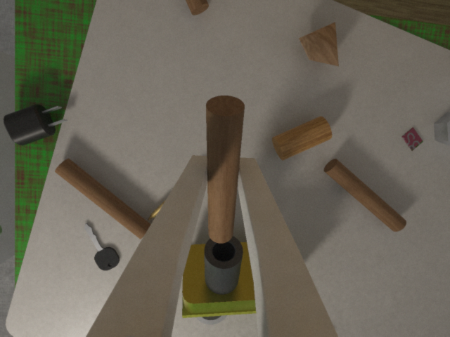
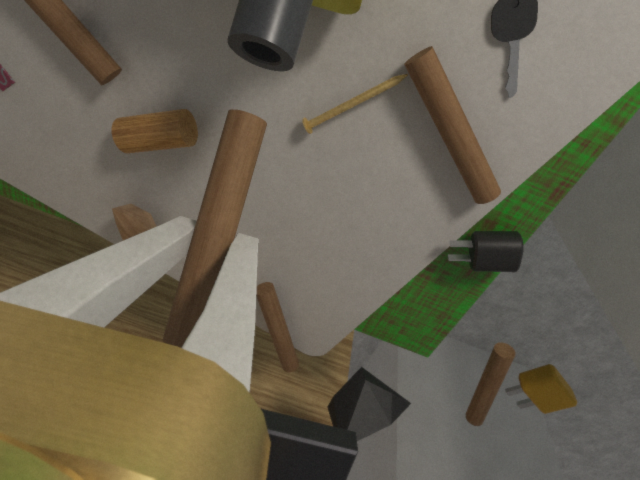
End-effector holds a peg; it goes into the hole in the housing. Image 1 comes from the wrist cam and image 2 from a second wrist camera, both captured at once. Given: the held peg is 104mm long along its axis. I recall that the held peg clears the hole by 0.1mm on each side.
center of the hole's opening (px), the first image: [223, 250]
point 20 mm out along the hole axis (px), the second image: [248, 96]
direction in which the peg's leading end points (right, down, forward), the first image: [-0.02, 0.72, 0.69]
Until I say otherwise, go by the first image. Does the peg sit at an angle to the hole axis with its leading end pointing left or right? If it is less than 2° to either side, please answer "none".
none
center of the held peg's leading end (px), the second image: [247, 117]
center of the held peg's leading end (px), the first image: [220, 232]
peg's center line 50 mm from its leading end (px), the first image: [222, 184]
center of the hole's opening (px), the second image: [260, 53]
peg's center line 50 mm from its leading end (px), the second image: [216, 226]
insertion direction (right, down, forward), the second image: [0.28, -0.96, 0.01]
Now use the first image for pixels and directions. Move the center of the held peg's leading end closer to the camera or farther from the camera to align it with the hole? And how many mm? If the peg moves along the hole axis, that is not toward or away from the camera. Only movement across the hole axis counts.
farther, 3.4 mm
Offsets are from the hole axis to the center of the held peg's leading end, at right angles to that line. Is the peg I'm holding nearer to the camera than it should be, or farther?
It's nearer than it should be.
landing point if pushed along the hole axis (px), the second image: [267, 52]
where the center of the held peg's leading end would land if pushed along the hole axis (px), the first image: [219, 253]
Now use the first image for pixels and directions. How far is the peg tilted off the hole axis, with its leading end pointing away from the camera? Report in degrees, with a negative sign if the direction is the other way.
0
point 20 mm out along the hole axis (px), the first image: [224, 236]
